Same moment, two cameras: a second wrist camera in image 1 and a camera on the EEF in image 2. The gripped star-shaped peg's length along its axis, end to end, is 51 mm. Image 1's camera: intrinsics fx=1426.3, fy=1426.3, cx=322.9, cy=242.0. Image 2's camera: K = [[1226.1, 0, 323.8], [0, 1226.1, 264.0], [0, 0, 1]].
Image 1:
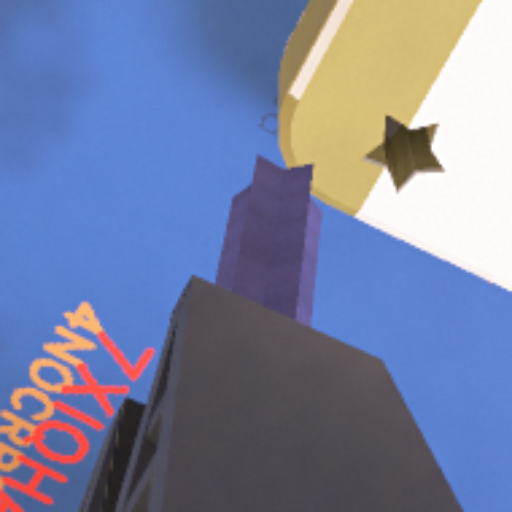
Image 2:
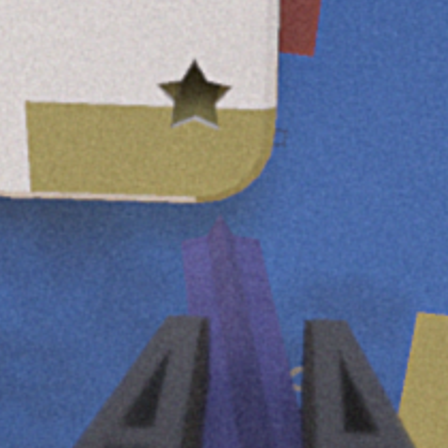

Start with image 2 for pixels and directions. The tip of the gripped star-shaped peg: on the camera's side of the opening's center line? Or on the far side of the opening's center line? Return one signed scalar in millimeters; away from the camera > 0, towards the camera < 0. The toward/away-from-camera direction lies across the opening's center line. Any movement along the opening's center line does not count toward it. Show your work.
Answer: Image 2: tip at x=219, y=250, opening at x=194, y=97
Image 1: tip at x=280, y=189, opening at x=405, y=152
Let g be the gap along the axis, d the offset away from image 2's camera, and s the offset to the right in image 2
s ≈ 6.5 mm
In image 2 it looks 16.9 mm out along the axis: 0.31 g + 0.95 d - 0.06 s = 16.9
In image 1 it looks 1.3 mm out along the axis: 0.38 g - 0.7 d + 0.61 s = 1.3
Solving: g = 16.6 mm, d = 12.8 mm
So: 12.8
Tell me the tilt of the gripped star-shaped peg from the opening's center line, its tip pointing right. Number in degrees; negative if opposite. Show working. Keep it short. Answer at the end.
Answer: Tip at x=219, y=250
30 mm back along its center line: x=241, y=379
If it were straight, that would be at x=201, y=377
The difference has a component of 39.5 px right
At about 10.15 px/mm, that's 39.5 / 10.15 = 3.9 mm
Its back end leans asin(3.9 / 30) = 7° that way, so its tip points left
So: -7
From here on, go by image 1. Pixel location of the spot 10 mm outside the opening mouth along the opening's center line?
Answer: x=412, y=187
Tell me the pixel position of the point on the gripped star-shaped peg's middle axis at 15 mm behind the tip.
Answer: x=267, y=269
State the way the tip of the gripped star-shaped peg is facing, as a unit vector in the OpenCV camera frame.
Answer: [0.05, -0.53, 0.85]
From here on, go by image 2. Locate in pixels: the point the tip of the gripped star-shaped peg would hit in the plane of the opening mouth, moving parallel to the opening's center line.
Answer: x=227, y=198
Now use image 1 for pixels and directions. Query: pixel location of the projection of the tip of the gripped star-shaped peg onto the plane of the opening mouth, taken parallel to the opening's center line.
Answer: x=281, y=132
